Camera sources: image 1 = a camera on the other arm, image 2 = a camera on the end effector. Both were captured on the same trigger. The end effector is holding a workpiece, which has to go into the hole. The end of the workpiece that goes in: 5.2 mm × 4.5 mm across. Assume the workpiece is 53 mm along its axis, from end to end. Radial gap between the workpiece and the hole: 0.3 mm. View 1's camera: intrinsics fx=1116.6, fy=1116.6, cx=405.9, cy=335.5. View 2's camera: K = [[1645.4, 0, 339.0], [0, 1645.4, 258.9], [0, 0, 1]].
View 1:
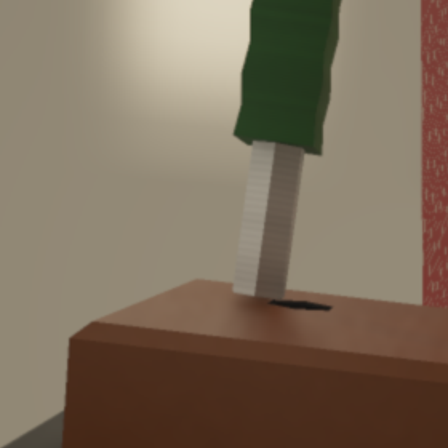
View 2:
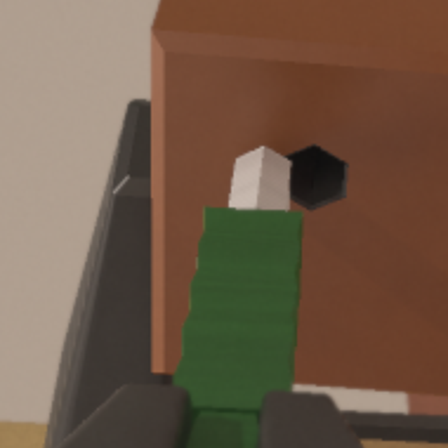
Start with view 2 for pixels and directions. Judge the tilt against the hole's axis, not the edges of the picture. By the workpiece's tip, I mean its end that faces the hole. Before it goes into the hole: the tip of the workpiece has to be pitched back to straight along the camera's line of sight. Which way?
Toward the lens
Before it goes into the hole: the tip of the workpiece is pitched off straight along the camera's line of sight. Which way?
Away from the lens
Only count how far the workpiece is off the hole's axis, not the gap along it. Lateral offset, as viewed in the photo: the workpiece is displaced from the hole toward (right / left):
Left
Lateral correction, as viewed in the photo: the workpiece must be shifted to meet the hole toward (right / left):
Right
